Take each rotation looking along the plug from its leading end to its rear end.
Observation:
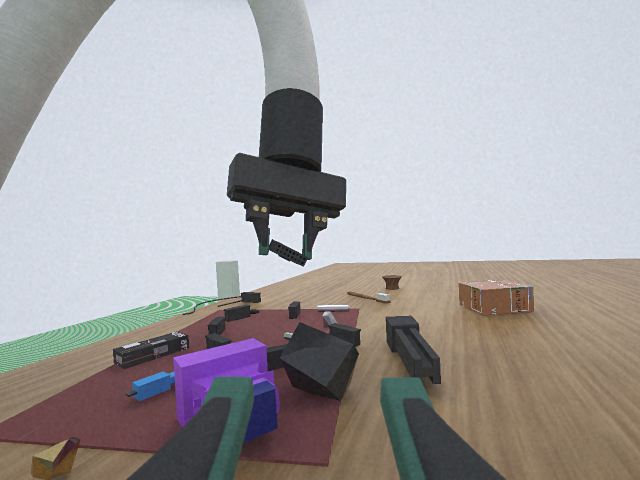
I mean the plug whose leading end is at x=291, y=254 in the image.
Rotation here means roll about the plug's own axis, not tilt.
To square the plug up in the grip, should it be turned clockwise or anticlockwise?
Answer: anticlockwise

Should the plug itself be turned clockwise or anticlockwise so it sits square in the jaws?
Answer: anticlockwise
